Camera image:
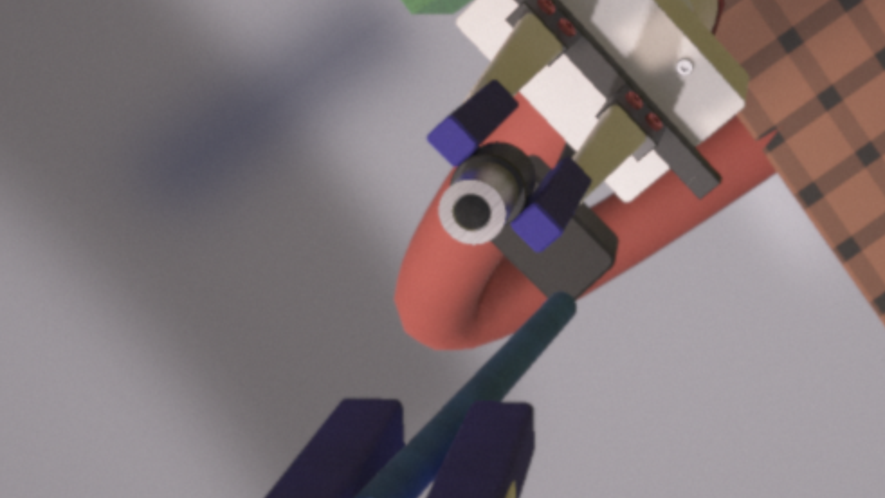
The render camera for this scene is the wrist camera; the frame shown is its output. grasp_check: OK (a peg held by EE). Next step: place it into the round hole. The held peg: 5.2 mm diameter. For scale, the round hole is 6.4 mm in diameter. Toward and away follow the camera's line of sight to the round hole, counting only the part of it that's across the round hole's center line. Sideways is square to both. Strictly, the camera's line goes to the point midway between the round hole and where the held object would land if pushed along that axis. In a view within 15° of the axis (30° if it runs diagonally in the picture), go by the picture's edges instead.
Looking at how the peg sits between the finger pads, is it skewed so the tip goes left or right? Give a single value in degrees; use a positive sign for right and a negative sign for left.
12.8
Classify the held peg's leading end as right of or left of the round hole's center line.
right
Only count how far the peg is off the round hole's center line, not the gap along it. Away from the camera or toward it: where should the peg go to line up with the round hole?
Toward it
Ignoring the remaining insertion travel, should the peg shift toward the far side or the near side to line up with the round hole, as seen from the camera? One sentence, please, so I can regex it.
It should shift toward the near side.
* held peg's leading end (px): [562, 306]
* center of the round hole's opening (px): [472, 212]
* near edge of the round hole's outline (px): [479, 196]
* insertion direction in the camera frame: [0.02, -0.23, 0.97]
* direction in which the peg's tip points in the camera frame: [0.25, -0.22, 0.94]
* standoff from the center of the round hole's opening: 8.9 mm
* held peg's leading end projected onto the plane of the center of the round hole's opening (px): [568, 286]
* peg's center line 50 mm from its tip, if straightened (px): [503, 483]
